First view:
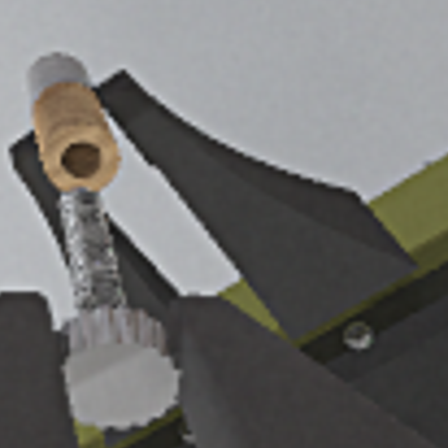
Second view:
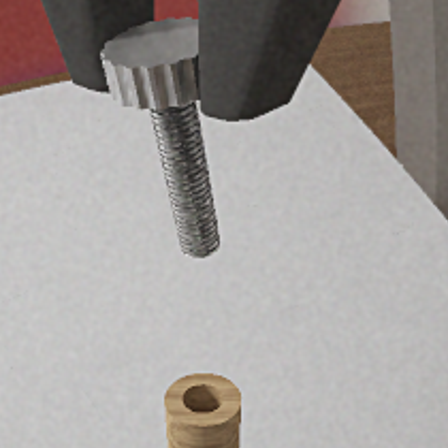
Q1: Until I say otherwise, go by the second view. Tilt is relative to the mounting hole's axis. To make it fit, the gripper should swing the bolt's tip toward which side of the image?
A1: Left

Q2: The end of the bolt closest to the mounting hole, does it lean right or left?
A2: It leans right.

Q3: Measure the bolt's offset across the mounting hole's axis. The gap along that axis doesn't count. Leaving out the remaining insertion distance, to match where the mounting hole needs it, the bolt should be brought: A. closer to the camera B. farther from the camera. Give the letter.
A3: A

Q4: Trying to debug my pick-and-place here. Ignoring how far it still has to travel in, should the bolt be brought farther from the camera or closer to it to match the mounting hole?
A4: Closer

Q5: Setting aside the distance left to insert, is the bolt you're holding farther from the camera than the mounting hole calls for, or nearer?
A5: Farther

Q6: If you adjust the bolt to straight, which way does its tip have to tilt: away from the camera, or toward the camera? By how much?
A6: Toward the camera, 10 degrees
